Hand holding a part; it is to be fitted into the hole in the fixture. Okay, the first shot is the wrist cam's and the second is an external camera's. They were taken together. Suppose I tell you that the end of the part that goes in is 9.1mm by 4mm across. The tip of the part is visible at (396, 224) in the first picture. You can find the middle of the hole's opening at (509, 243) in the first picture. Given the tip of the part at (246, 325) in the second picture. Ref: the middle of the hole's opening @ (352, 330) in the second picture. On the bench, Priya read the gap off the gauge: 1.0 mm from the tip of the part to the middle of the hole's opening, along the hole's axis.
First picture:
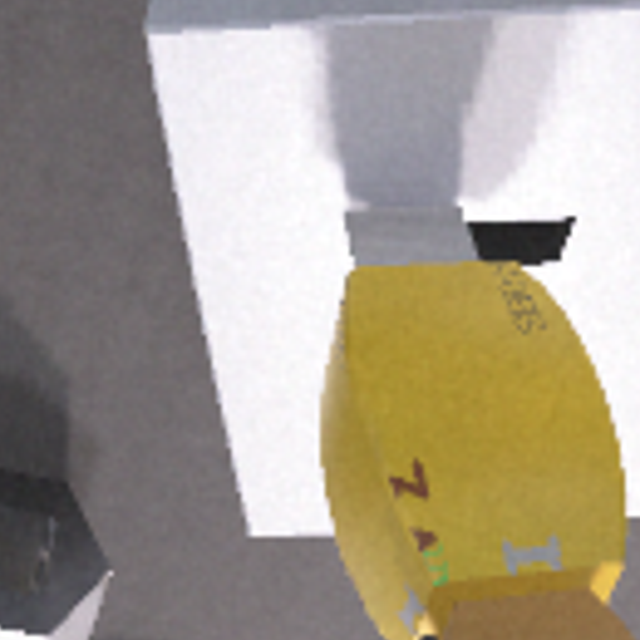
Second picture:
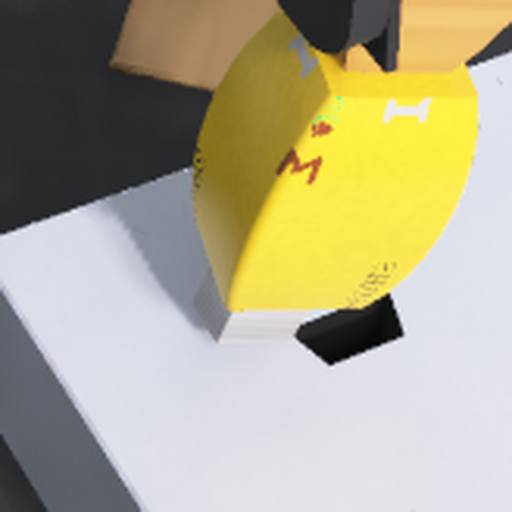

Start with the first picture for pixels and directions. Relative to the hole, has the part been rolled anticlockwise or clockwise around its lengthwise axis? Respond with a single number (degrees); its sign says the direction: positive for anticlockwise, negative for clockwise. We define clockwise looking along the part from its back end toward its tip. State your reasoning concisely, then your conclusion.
Across its tip, its midline runs from (338, 226) to (453, 222)
Matched to the hole, that would run from (337, 236) to (454, 212)
So it's rolled about 13° clockwise
Final answer: -13
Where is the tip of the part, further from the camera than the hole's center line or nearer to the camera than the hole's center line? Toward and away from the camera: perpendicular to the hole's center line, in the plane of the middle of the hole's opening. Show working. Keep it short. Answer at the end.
The first picture: tip at (396, 224), hole at (509, 243)
The second picture: tip at (246, 325), hole at (352, 330)
Let g be the gap along the axis, d the offset away from the first picture's camera, and s the offset to the right in the first picture
s ≈ -8.4 mm
In the first picture it looks -2.0 mm out along the axis: 0.7 g + 0.71 d + 0.03 s = -2.0
In the second picture it looks -1.3 mm out along the axis: 0.64 g - 0.6 d + 0.48 s = -1.3
Solving: g = 1.0 mm, d = -3.5 mm
Final answer: Nearer
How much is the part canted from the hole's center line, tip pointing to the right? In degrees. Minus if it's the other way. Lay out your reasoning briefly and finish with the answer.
Tip at (396, 224)
30 mm back along its center line: (498, 566)
If it were straight, that would be at (400, 557)
The difference has a component of 97.8 px to the right
At about 15.89 px/mm, that's 97.8 / 15.89 = 6.2 mm
Its back end leans asin(6.2 / 30) = 12° that way, so its tip points to the left
Final answer: -12
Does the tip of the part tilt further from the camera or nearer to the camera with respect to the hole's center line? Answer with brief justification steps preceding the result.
If it were straight, the part would be seen about 44° from end-on
It's seen about 49° from end-on
Its back end leans 49 - 44 = 5° further from the camera, so its tip points nearer to the camera
Final answer: Nearer
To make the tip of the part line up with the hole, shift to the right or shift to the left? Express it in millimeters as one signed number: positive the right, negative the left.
8.4
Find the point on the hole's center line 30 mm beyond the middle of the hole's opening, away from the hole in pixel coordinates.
(533, 570)
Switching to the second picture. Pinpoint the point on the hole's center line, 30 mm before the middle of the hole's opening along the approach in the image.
(400, 84)
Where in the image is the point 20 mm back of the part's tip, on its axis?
(326, 167)
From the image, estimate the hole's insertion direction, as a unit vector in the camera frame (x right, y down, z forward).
[-0.09, 0.70, 0.71]
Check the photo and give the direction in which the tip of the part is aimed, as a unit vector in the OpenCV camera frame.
[-0.31, 0.68, 0.66]
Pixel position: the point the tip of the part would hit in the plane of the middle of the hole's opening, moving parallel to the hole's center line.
(245, 333)
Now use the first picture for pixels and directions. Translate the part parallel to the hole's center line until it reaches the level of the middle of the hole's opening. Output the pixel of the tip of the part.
(396, 214)
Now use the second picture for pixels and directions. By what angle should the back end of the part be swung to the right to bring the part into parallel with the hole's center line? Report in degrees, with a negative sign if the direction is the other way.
-12
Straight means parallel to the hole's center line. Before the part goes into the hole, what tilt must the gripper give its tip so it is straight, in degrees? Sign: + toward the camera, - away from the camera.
-3°
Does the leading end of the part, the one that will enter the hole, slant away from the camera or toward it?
toward
